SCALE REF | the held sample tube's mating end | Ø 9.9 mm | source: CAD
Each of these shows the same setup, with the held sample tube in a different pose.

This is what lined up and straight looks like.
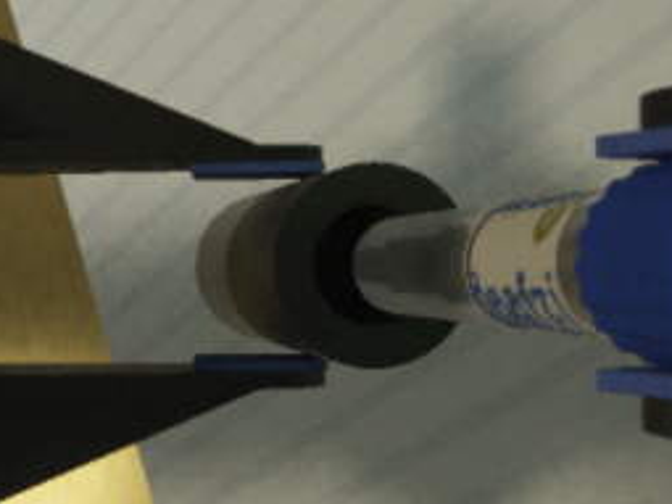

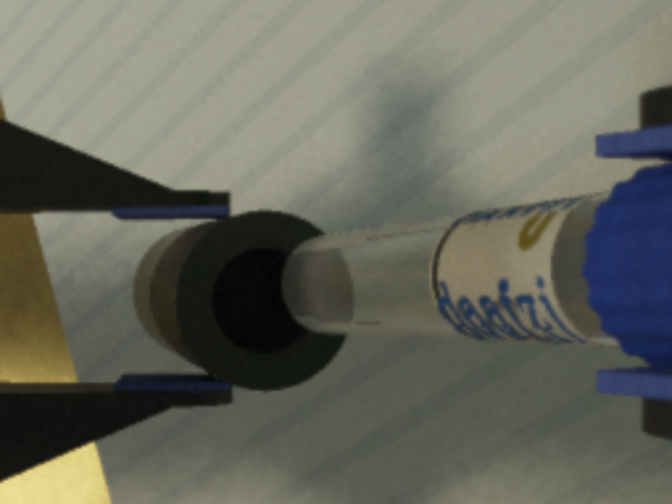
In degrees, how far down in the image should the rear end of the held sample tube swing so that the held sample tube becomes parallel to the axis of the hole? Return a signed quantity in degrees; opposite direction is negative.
2
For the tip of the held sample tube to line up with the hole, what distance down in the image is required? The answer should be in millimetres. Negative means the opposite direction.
2.4
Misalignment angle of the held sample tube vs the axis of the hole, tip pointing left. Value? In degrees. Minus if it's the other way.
8

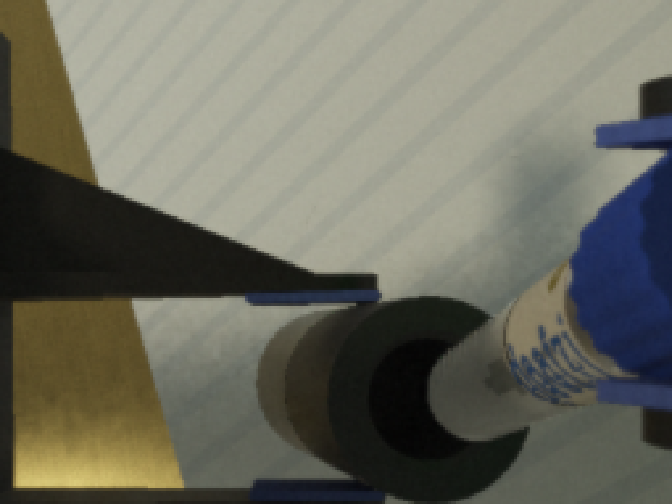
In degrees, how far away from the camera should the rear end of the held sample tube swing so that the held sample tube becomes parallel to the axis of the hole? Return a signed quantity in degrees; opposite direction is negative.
6
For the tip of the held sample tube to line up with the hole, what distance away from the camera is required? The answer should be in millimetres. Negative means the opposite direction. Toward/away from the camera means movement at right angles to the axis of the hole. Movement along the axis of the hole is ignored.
-1.9
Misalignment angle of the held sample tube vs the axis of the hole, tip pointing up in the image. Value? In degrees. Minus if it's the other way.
-8
